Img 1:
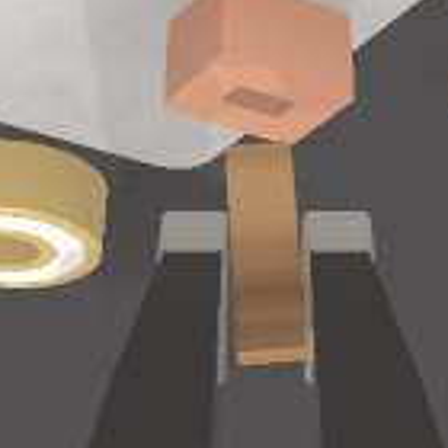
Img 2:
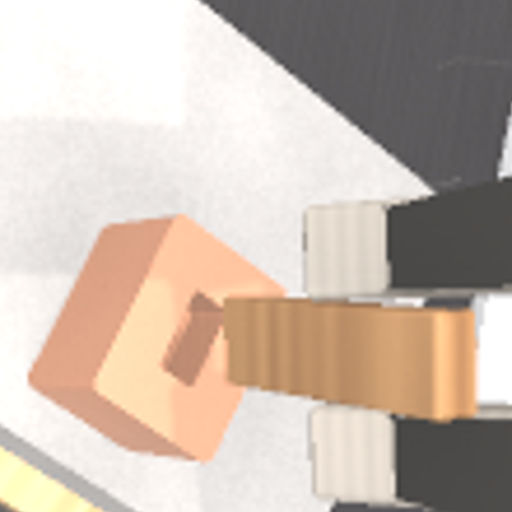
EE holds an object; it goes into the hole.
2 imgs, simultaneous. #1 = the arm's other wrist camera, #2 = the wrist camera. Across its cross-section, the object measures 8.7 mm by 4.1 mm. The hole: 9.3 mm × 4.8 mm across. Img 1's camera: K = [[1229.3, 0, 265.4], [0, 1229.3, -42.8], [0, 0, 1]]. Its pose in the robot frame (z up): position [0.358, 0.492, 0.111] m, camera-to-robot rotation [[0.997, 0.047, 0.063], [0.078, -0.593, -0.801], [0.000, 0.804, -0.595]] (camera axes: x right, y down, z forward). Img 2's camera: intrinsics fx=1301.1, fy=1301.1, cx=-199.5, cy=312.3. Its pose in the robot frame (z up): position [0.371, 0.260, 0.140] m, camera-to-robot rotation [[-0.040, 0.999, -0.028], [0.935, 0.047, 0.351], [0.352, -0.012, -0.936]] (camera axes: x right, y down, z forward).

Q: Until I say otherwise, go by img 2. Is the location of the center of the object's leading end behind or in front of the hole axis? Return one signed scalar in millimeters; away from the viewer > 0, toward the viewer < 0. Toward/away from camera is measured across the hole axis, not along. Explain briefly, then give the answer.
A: Img 2: tip at x=239, y=339, hole at x=194, y=338
Img 1: tip at x=258, y=148, hole at x=258, y=102
Let g be the gap along the axis, d the offset away from img 2's camera, and s the offset downward in img 2
s ≈ 0.0 mm
In img 2 it looks 4.3 mm out along the axis: 0.61 g + 0.79 d = 4.3
In img 1 it looks 6.1 mm out along the axis: 0.87 g - 0.5 d + 0.02 s = 6.1
Solving: g = 7.0 mm, d = 0.0 mm
So: 0.0
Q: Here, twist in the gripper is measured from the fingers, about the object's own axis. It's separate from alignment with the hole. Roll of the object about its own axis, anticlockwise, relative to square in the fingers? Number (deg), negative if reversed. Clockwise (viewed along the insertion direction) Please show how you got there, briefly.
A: Across its tip, its midline runs from x=238, y=299 to x=240, y=377
Square in the fingers, that would run from x=239, y=299 to x=238, y=378
So it's rolled about 2° anticlockwise
So: 2
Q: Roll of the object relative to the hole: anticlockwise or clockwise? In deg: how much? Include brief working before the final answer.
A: Across its tip, its midline runs from x=238, y=299 to x=240, y=377
Matched to the hole, that would run from x=257, y=305 to x=221, y=372
So it's rolled about 35° anticlockwise
So: 35° anticlockwise
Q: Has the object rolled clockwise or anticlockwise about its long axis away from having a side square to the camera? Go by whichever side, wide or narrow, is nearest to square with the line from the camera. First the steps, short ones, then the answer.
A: Across its tip, its midline runs from x=238, y=299 to x=240, y=377
Square to the camera, that would run from x=244, y=300 to x=234, y=377
So it's rolled about 10° anticlockwise
So: Anticlockwise
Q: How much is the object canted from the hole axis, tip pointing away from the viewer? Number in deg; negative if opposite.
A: 2
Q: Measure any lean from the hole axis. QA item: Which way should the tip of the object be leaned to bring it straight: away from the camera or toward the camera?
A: The tip should be leaned 2° toward the camera.
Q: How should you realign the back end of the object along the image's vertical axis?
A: Tilt it up
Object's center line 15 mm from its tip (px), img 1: x=266, y=257
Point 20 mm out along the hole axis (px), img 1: x=258, y=240
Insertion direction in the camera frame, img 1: [0.00, -0.80, 0.59]
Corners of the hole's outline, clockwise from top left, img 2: x=196, y=288, x=228, y=312, x=191, y=389, x=158, y=366
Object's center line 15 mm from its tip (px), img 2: x=347, y=352
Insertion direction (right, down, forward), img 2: [-0.35, 0.01, 0.94]
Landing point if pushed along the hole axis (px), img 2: x=194, y=338
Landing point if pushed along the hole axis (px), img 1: x=258, y=102
